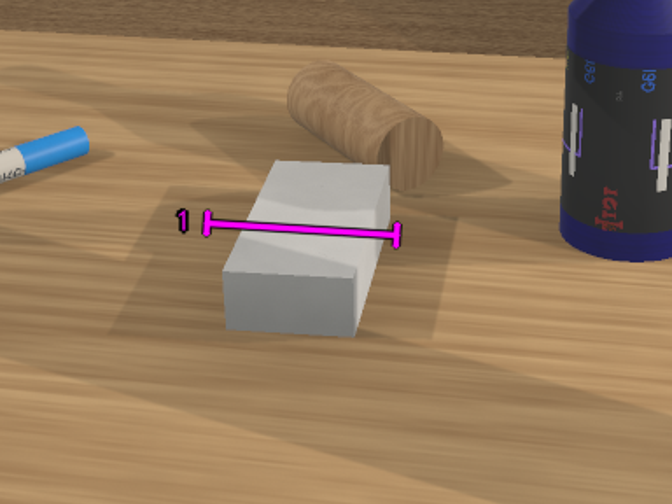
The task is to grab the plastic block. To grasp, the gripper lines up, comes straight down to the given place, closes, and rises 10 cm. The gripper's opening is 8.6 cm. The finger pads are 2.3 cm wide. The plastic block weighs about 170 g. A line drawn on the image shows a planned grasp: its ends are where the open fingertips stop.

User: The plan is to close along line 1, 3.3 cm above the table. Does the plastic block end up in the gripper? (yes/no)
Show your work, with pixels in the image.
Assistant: Open fingertips: (207, 223) and (396, 235)
Way in: clear.
Between the pads: nothing. They close 0.4 cm short of it.
Answer: no
